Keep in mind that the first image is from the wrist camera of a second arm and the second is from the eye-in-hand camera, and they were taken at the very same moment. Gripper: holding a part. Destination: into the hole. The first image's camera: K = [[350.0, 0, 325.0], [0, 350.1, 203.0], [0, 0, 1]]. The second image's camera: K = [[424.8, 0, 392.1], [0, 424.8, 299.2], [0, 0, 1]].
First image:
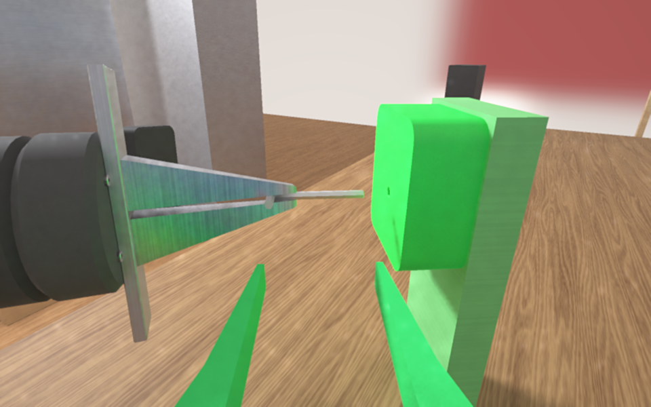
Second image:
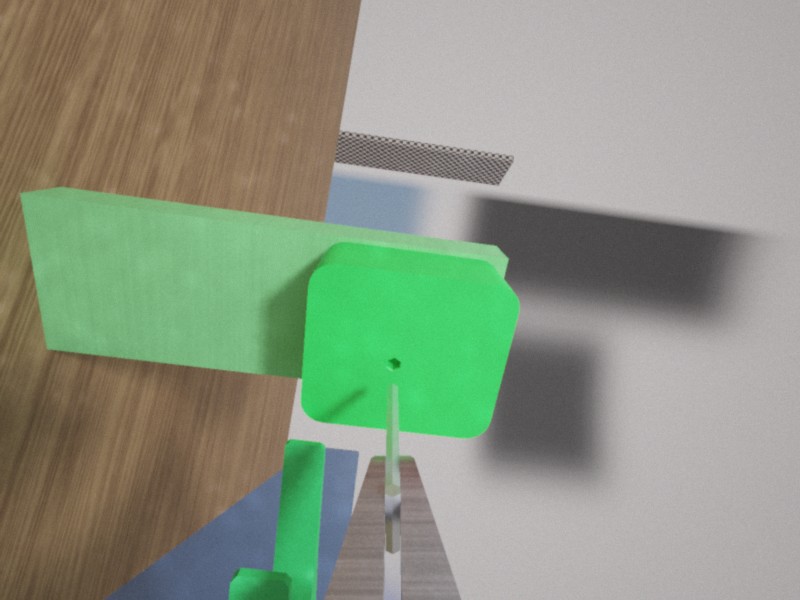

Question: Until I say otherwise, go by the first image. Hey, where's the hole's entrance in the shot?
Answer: x=388, y=191
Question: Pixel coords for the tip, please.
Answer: x=363, y=194
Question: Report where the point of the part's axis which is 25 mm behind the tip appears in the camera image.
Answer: x=318, y=195
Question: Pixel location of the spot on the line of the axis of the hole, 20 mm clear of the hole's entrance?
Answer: x=353, y=192
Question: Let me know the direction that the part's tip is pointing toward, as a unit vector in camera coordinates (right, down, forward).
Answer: [1.00, -0.03, 0.09]
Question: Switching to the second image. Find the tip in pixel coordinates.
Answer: x=392, y=388
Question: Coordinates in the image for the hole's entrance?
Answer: x=393, y=364
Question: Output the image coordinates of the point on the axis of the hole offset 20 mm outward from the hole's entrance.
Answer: x=393, y=392
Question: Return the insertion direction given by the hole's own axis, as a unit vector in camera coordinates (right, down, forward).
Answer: [0.00, -0.36, 0.93]
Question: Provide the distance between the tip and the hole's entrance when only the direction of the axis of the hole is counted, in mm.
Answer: 14.6 mm
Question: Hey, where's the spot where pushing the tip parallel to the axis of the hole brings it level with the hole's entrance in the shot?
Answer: x=392, y=368
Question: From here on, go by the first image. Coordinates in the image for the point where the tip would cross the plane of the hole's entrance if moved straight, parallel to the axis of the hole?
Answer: x=389, y=193
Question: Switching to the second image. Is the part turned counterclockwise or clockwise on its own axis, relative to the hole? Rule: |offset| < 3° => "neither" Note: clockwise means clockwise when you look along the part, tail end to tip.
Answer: counterclockwise
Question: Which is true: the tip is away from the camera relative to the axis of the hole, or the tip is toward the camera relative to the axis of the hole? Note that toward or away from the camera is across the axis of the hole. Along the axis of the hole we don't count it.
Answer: away
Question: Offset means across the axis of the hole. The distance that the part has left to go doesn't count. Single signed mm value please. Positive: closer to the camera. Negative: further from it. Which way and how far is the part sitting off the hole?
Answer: -1.7
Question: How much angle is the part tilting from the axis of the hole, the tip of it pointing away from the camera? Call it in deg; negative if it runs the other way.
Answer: 0
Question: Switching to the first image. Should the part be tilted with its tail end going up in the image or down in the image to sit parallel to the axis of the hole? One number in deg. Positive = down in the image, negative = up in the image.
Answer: 0
